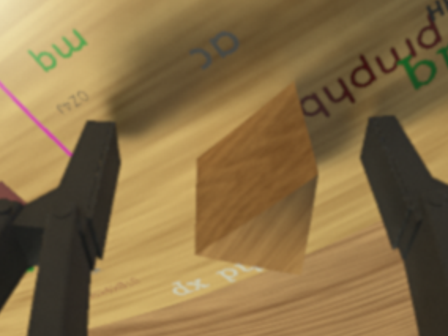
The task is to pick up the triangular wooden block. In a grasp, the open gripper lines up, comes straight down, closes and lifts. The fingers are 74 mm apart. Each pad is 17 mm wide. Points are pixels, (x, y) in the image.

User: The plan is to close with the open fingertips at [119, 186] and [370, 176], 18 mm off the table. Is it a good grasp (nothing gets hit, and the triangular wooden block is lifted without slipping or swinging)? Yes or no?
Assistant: Yes
